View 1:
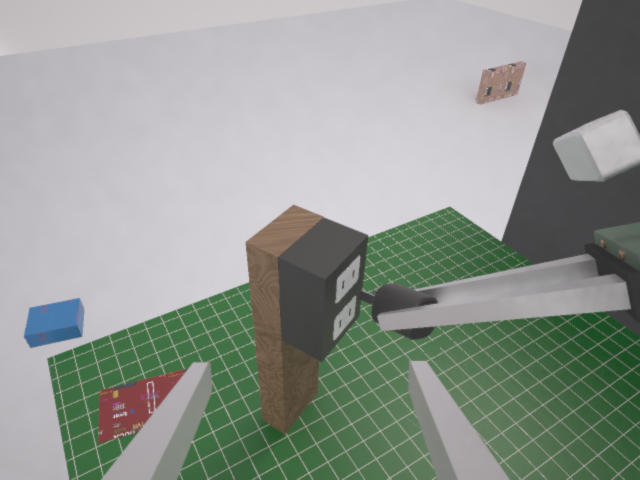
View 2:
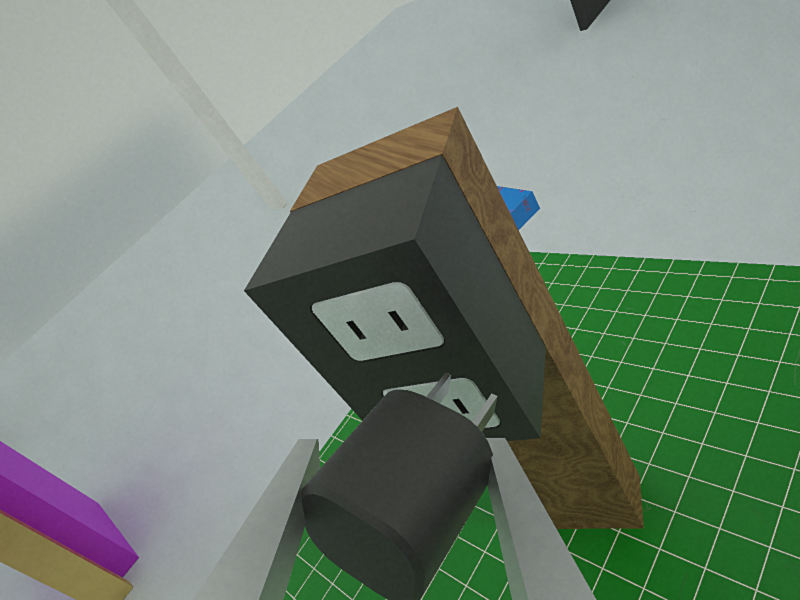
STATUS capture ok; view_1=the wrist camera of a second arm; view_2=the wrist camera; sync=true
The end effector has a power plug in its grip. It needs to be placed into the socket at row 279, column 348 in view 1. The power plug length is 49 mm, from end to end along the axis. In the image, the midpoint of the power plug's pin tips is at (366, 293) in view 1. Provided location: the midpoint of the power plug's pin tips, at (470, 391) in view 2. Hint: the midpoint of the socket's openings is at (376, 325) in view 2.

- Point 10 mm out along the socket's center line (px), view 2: (366, 356)
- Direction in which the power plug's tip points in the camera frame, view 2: [0.54, -0.50, 0.67]
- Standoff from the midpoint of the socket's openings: 6 mm
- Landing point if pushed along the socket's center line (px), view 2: (473, 372)
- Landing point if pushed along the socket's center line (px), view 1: (358, 290)
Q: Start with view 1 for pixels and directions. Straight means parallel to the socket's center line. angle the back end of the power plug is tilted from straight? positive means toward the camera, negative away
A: +21.1°
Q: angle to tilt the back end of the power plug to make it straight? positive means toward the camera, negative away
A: -21.1°
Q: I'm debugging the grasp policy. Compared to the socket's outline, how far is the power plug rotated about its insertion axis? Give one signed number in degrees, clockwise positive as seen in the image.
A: 28.3°
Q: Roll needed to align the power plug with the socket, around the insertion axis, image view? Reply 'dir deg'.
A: ccw 28.3
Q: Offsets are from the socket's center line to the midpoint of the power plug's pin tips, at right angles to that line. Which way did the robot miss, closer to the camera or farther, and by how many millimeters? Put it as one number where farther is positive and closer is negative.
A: +28 mm
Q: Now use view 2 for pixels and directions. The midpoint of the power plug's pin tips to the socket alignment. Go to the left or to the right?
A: Left
